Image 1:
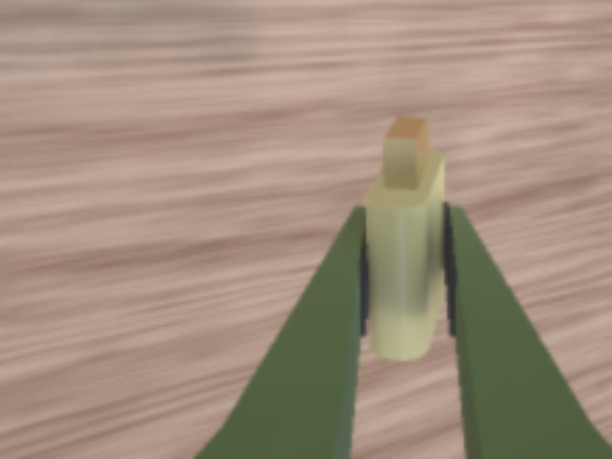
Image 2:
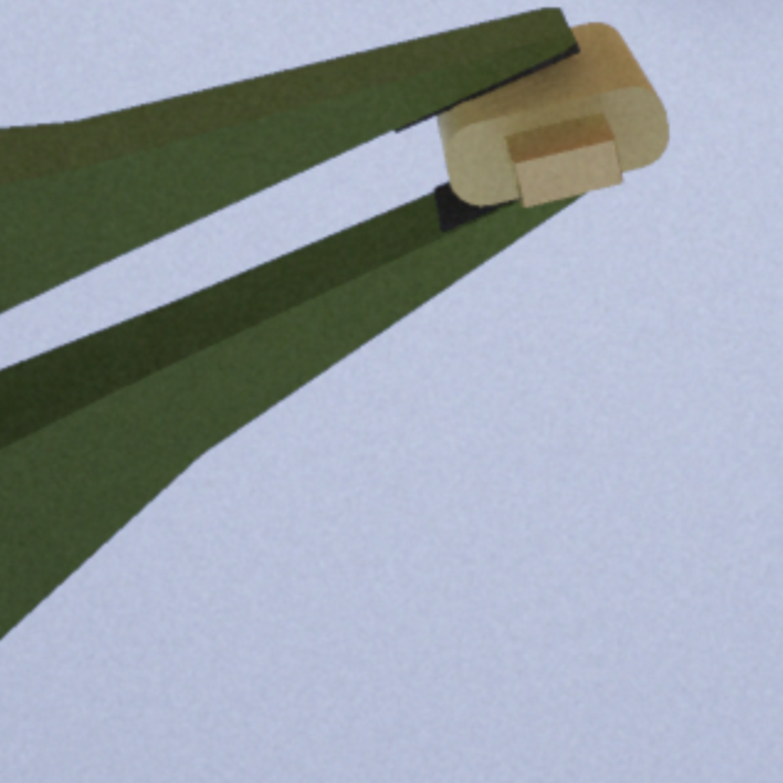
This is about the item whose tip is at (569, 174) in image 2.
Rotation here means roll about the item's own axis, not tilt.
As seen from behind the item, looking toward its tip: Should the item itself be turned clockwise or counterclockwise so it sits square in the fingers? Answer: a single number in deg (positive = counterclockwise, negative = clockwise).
-11
